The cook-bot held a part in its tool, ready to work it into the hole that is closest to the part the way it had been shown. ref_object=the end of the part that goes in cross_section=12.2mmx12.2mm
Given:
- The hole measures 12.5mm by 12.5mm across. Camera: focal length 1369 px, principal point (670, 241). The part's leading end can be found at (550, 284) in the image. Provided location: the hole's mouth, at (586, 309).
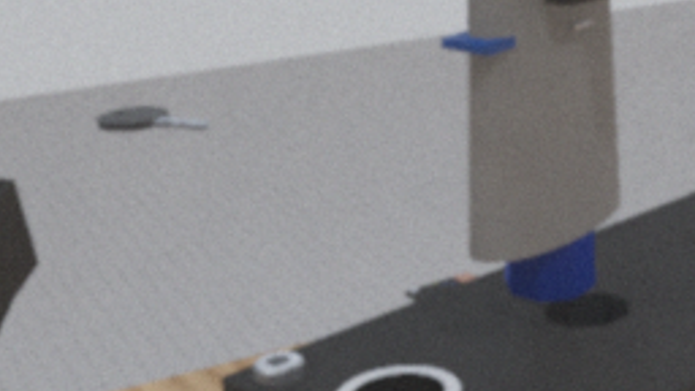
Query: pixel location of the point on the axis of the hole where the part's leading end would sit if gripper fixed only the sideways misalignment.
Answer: (584, 272)

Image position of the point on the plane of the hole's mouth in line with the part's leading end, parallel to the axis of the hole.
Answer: (552, 321)

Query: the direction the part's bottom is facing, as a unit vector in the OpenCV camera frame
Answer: [-0.01, 0.93, 0.37]

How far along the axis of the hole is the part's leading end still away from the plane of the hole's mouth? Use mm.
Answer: 5.8 mm

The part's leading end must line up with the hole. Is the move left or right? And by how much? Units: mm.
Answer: Right, 5.0 mm

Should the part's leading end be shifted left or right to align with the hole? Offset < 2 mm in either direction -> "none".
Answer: Right

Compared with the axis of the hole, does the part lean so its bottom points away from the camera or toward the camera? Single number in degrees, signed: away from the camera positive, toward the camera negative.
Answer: +2

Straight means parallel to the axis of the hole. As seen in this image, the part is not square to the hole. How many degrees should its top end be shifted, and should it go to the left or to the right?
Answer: 2 degrees, to the left

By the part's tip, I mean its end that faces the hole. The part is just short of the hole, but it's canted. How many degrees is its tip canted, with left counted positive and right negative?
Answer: +2°

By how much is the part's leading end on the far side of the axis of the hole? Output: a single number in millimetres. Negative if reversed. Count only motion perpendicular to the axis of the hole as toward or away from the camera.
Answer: -3.7

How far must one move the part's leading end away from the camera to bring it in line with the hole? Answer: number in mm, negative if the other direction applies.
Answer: +3.7
